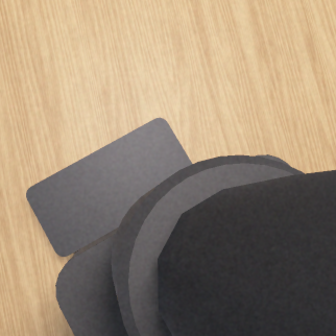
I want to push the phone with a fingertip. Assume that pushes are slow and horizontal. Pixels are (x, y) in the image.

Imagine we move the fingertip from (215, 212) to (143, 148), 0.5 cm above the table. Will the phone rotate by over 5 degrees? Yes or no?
Yes
